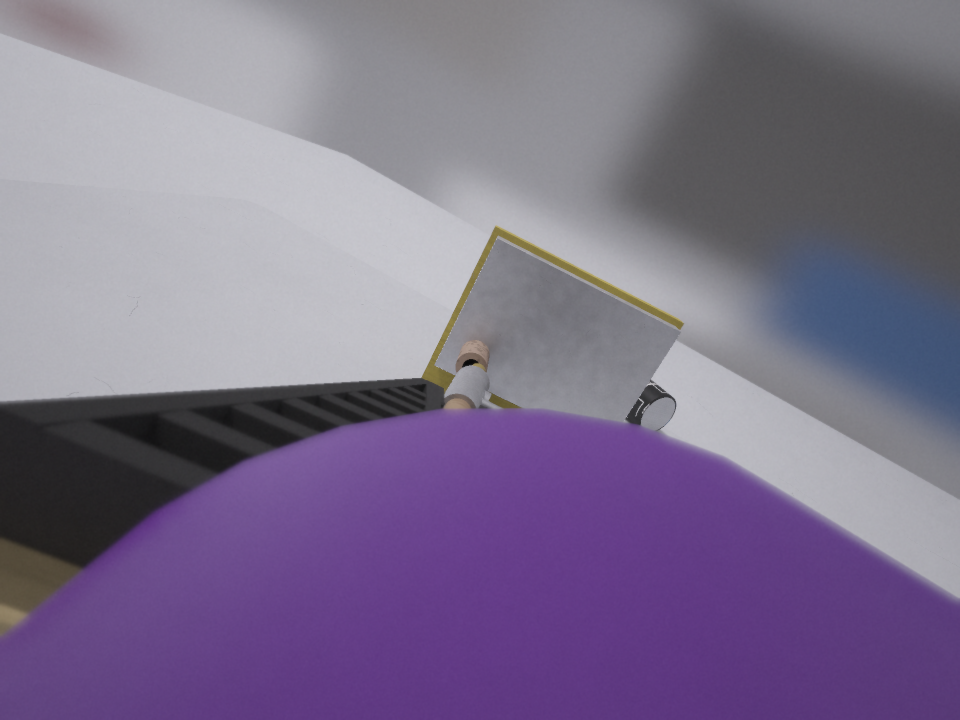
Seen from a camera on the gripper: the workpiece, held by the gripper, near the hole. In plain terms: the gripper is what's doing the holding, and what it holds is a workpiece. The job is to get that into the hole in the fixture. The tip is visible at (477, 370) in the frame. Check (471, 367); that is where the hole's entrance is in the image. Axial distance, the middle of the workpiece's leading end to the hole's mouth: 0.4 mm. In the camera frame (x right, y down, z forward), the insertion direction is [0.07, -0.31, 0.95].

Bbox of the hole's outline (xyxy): [462, 359, 480, 376]
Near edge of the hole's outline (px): (473, 359)
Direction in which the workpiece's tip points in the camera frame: [0.14, -0.27, 0.95]
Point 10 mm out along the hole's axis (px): (468, 377)
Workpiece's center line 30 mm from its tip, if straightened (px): (470, 403)
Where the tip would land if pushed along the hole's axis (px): (477, 370)

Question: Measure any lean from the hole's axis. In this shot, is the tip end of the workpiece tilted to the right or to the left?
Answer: It's tilted to the right.

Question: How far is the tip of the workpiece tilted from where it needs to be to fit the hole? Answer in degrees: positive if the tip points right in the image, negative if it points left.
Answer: +4°

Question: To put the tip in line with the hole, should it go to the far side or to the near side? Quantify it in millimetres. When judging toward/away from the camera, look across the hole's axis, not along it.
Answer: Near side, 0.4 mm

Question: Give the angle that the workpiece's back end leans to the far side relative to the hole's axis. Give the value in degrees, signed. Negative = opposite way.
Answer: -1

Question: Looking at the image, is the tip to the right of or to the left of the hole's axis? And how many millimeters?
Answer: Right, 2.5 mm

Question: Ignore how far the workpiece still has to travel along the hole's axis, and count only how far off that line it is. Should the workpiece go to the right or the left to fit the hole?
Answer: It should go to the left.
